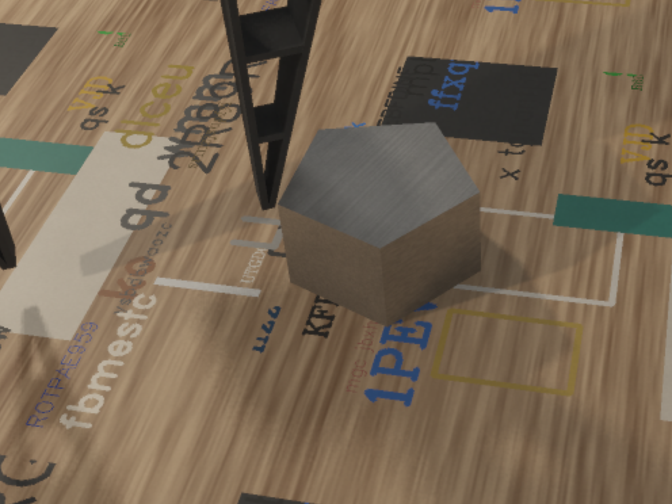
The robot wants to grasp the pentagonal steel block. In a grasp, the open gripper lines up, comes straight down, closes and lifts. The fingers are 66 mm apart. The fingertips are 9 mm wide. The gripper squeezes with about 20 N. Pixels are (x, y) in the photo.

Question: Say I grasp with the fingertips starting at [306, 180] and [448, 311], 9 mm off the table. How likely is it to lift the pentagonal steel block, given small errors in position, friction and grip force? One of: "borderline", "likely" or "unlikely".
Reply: likely
